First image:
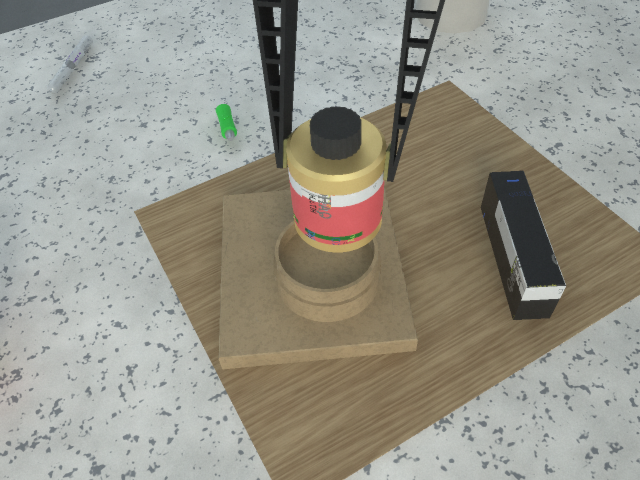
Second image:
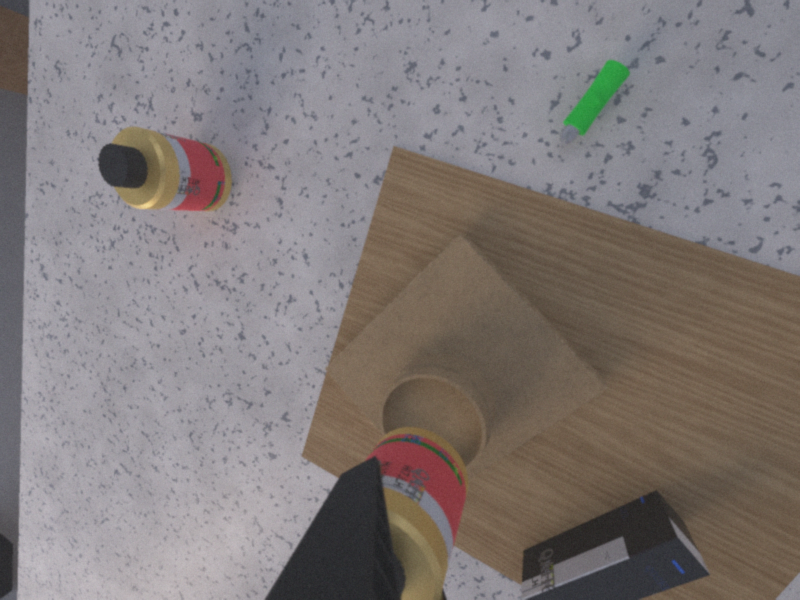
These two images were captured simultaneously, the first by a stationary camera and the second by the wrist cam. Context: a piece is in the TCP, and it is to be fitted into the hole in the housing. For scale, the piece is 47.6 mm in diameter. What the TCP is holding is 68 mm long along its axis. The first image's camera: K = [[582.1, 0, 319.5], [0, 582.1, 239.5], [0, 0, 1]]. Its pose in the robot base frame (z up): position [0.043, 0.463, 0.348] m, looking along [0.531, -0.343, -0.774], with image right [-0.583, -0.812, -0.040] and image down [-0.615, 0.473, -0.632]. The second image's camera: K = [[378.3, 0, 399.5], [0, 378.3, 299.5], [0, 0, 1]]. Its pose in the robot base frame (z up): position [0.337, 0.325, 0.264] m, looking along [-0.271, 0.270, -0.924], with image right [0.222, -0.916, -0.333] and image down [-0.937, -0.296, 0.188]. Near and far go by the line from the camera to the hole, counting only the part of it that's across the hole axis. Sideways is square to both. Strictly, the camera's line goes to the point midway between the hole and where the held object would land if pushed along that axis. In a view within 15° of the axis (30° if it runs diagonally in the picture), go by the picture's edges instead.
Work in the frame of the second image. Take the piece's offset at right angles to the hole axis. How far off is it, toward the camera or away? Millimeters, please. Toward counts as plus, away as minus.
-5.7 mm
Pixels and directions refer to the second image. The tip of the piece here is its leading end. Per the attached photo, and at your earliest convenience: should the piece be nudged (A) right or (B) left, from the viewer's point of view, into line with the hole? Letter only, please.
B
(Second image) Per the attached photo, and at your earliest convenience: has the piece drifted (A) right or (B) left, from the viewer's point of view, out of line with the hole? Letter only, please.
A
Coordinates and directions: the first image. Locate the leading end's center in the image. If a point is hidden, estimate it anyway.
[337, 220]
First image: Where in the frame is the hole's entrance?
[326, 249]
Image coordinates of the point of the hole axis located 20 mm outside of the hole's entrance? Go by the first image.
[325, 226]
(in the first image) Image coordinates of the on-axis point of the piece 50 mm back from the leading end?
[336, 151]
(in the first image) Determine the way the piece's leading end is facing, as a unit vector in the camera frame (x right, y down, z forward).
[0.04, 0.63, 0.77]
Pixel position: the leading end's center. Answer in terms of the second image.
[419, 470]
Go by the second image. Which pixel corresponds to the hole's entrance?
[429, 426]
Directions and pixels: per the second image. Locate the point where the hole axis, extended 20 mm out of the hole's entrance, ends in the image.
[419, 446]
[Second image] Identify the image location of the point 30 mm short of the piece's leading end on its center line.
[398, 515]
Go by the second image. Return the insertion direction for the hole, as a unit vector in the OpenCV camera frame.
[0.33, -0.19, 0.92]
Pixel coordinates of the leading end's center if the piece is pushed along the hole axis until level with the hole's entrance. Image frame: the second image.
[434, 439]
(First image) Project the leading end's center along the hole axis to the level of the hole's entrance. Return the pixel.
[338, 252]
